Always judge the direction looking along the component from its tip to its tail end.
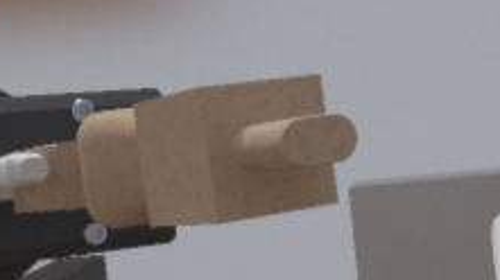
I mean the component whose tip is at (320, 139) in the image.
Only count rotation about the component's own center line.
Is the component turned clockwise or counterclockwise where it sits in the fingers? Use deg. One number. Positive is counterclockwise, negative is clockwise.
2.5
